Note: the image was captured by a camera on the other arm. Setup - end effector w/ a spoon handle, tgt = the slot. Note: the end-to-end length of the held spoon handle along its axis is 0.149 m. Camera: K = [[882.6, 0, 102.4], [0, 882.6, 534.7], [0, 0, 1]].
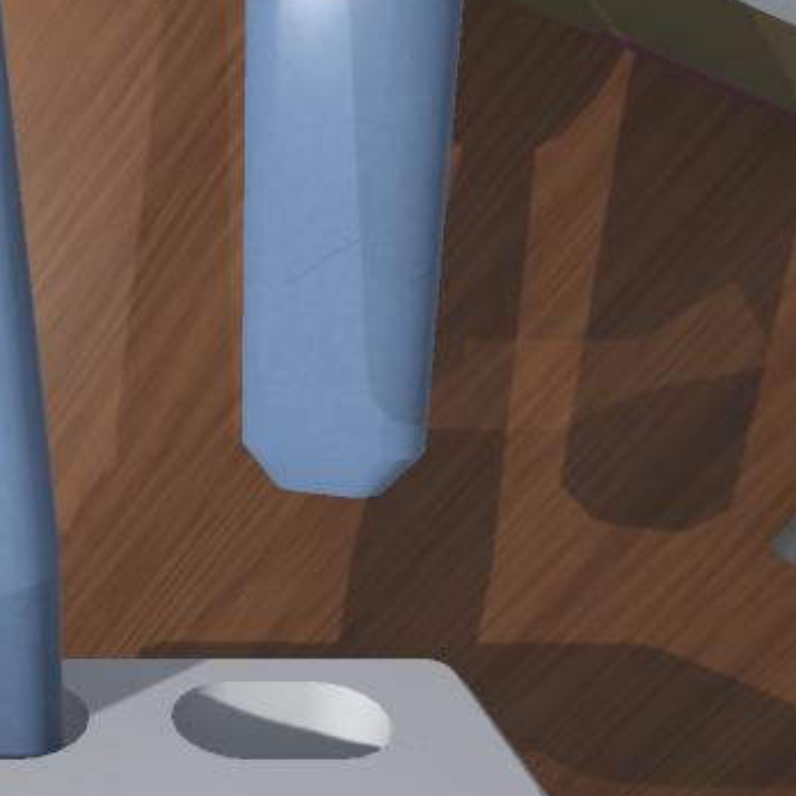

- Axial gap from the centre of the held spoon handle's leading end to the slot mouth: 23.5 mm
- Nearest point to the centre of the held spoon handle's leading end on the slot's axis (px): [300, 495]
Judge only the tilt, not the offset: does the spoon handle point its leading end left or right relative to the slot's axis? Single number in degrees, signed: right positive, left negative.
3
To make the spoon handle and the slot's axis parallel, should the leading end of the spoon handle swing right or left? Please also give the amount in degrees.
3° left
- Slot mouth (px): [280, 717]
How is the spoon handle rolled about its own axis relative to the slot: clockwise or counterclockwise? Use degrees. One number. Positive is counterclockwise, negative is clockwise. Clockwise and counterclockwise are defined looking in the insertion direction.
-29
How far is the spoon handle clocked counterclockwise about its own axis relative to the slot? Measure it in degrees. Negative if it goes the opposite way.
-29
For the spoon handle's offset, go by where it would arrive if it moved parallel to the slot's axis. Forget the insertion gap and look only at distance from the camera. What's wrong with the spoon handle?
Too far from the camera.
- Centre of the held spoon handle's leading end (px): [328, 485]
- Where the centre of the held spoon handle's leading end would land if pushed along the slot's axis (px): [307, 702]
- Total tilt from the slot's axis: 3°
